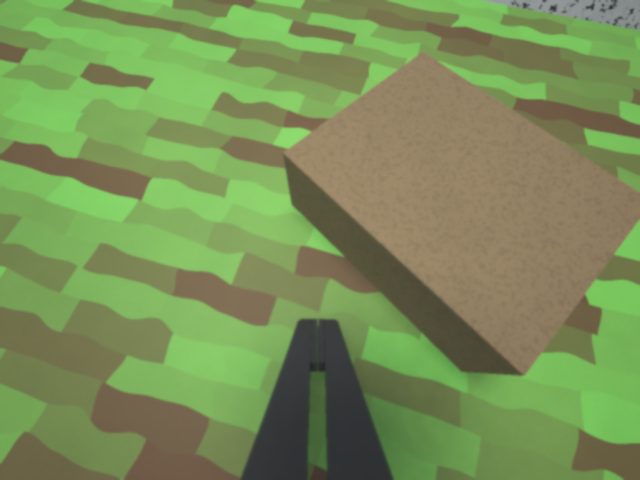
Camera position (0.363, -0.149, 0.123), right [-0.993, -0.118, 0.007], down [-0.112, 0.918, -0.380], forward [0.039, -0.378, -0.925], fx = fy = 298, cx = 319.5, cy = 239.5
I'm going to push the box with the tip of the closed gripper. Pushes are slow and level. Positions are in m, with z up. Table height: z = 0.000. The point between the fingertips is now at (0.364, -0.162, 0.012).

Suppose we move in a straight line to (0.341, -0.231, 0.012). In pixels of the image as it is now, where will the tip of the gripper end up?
(388, 170)

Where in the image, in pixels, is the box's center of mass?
(441, 203)

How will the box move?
It slides, and turns clockwise by about 30° (seen from above).

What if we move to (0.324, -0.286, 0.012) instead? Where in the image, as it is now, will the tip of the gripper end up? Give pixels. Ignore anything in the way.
(425, 84)

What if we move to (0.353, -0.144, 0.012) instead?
(344, 382)
